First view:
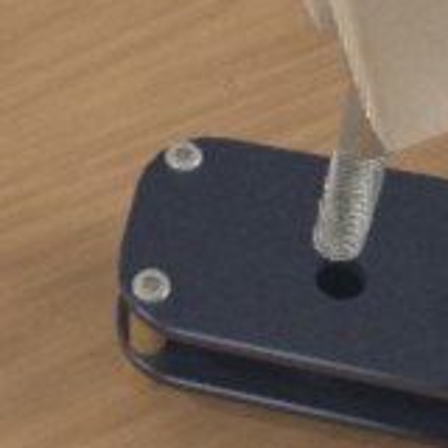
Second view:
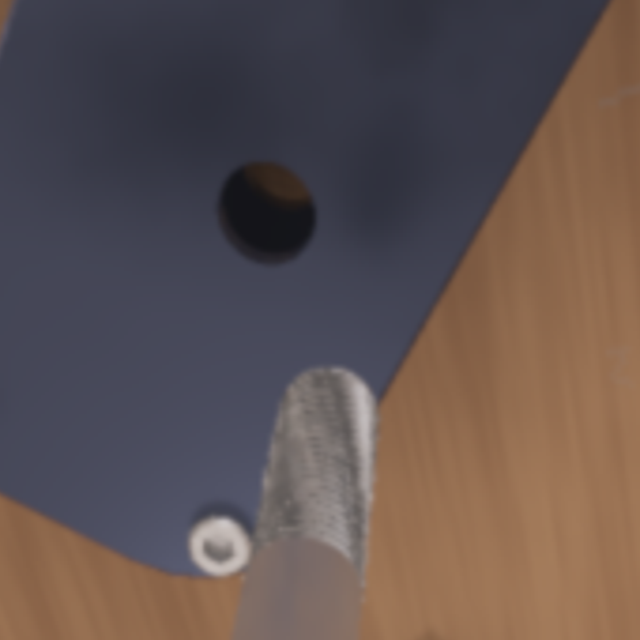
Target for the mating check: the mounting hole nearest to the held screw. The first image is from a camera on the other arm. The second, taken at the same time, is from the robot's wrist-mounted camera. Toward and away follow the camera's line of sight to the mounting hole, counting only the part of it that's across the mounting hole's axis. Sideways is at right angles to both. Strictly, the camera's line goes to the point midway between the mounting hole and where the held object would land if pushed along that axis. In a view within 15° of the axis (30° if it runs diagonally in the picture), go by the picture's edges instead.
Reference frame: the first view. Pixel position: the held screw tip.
[338, 240]

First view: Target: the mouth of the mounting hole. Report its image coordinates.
[340, 277]

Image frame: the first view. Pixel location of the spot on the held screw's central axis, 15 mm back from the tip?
[356, 171]

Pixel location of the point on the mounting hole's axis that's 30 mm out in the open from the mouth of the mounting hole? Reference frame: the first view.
[376, 147]

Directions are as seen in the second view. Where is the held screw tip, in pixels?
[330, 413]

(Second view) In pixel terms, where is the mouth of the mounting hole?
[266, 214]

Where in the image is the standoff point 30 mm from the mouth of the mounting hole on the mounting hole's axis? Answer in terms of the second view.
[203, 374]

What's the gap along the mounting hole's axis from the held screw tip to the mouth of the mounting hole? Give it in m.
0.021 m

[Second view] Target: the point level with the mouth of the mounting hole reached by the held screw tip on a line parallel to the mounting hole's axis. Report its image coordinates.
[353, 299]

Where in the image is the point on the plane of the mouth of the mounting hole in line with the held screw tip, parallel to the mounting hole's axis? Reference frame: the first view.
[316, 324]

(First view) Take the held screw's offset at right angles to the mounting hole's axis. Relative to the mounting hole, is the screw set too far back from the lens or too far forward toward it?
Too far forward toward the lens, 8 mm.

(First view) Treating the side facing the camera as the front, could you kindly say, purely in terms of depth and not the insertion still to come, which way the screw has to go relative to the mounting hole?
Toward the back

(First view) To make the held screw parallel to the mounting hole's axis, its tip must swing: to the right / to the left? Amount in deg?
0 degrees

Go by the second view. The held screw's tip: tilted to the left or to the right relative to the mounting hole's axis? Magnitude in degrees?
1 degree left
